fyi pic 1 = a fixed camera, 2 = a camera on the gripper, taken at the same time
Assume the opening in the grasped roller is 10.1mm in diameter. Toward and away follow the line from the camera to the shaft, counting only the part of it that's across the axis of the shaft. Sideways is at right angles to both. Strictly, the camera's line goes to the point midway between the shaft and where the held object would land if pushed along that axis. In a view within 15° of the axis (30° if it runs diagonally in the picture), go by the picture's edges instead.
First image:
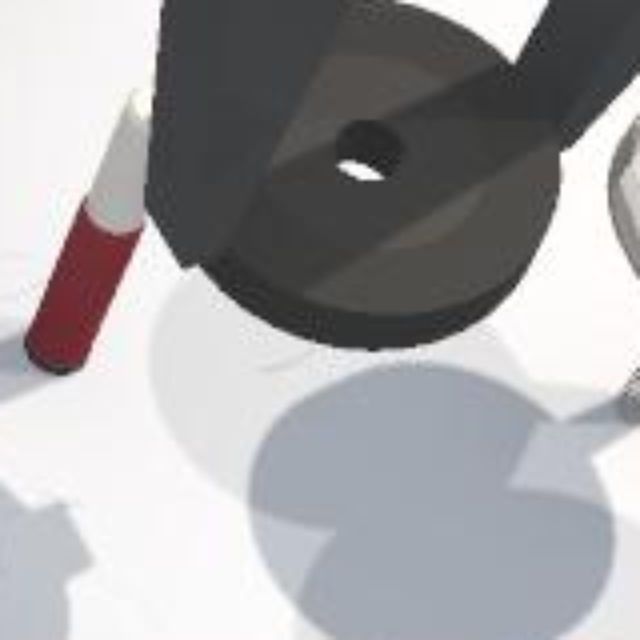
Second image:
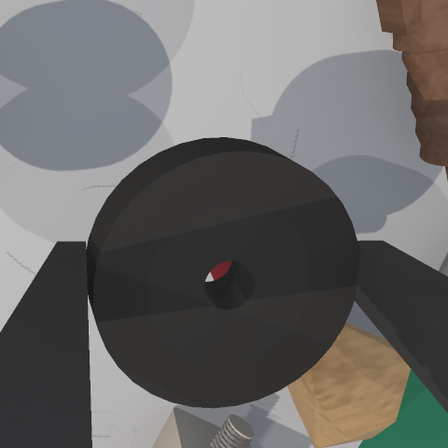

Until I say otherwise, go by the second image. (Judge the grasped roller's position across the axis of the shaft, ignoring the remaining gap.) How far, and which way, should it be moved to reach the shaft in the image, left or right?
3 mm right

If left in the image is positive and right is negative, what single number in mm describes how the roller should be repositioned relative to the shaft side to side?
-3 mm

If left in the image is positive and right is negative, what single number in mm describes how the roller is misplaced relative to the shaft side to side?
+3 mm

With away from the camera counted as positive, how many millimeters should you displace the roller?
30 mm

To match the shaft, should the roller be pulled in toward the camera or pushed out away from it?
Pushed out

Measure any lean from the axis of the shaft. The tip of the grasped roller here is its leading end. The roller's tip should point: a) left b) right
b
